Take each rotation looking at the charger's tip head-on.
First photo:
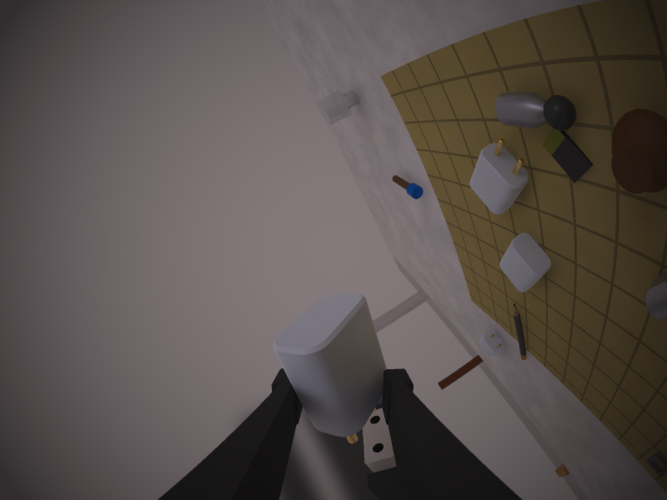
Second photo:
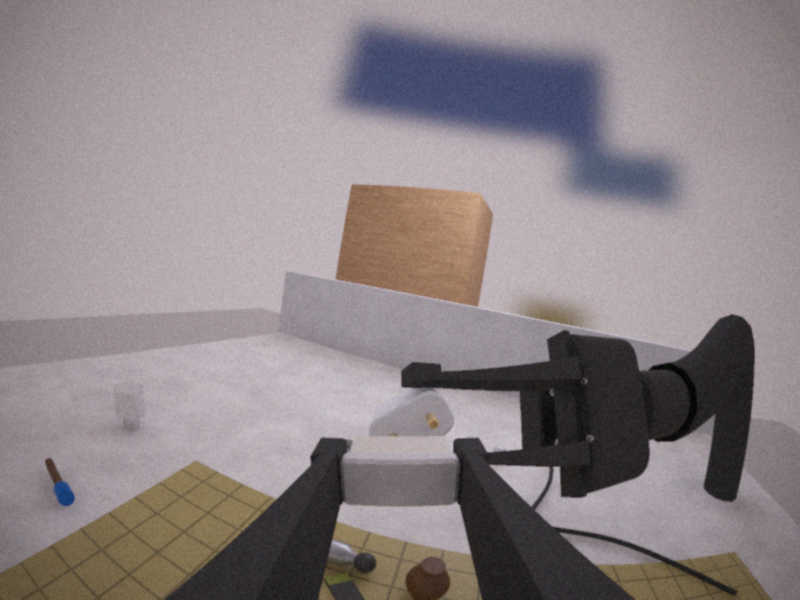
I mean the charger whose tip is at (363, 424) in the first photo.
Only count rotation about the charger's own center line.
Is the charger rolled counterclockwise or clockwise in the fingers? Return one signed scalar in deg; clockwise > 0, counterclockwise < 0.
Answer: -30
